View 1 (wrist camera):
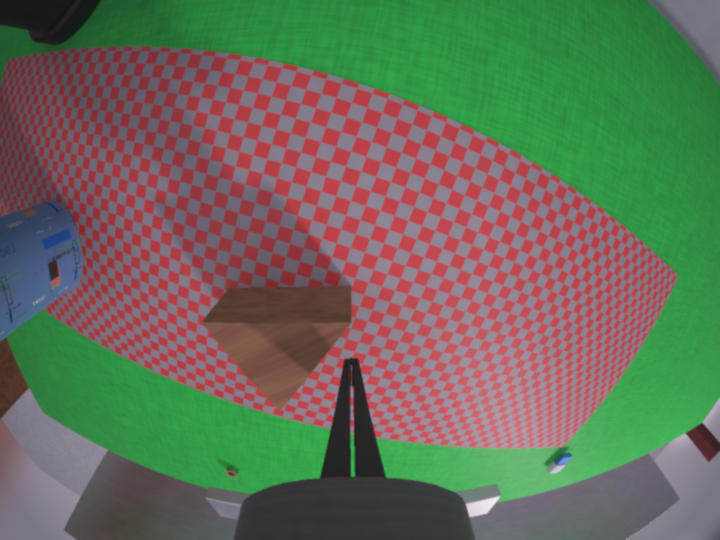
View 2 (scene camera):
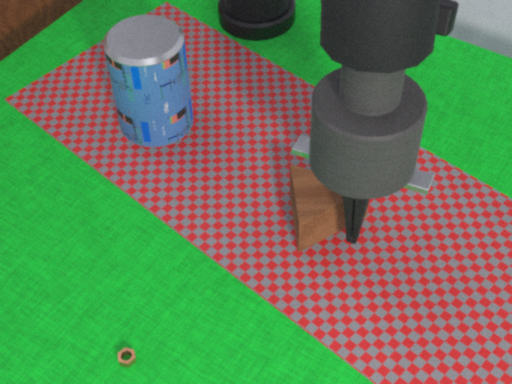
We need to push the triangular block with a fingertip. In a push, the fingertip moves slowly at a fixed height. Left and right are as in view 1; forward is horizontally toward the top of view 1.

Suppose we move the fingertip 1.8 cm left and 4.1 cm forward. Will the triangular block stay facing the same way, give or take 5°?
No
